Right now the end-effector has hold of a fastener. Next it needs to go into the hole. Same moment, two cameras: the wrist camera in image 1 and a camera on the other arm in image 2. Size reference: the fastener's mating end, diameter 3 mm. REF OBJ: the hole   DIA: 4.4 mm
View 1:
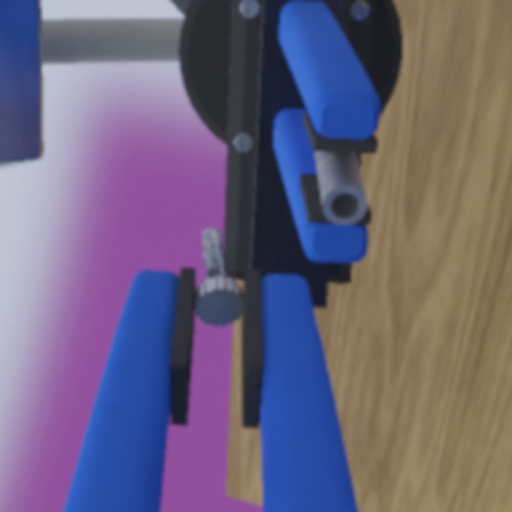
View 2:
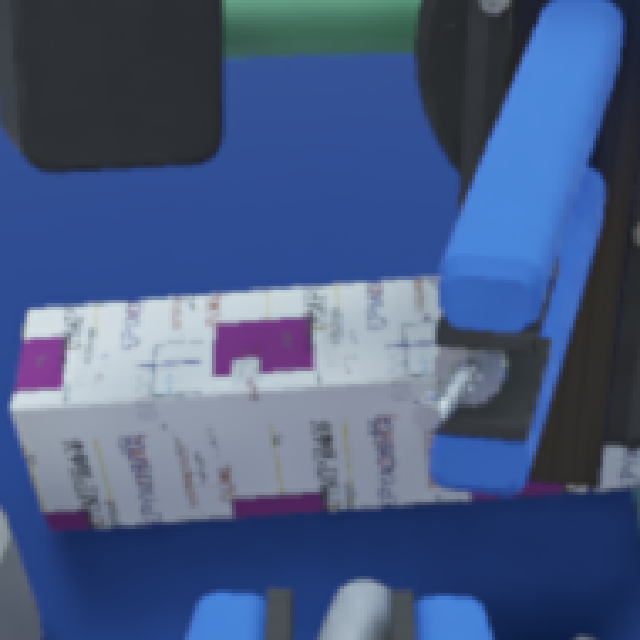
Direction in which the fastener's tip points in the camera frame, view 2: [-0.32, 0.44, -0.84]
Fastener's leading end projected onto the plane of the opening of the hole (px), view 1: [211, 228]
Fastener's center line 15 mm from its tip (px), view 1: [218, 295]
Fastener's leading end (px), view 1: [211, 235]
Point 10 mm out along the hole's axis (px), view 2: [385, 562]
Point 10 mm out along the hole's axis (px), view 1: [350, 237]
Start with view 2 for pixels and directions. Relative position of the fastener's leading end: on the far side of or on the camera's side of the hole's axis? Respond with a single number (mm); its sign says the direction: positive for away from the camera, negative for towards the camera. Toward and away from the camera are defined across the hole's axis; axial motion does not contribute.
-20.8
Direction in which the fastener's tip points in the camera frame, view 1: [-0.06, -0.64, 0.77]
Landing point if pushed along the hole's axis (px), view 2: [422, 427]
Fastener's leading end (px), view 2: [426, 416]
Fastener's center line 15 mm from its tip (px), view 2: [466, 372]
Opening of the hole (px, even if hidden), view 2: [367, 610]
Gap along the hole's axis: 2.3 mm
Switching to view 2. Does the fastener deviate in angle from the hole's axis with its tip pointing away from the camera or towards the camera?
Towards
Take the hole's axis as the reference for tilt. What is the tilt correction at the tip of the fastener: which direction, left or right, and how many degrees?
Right, 8°
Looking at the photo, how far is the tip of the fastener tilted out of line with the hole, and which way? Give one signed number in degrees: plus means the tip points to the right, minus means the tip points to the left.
-8°
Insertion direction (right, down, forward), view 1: [0.03, -0.54, 0.84]
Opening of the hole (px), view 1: [344, 205]
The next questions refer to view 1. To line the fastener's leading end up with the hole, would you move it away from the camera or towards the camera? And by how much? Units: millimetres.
Towards, 2.3 mm
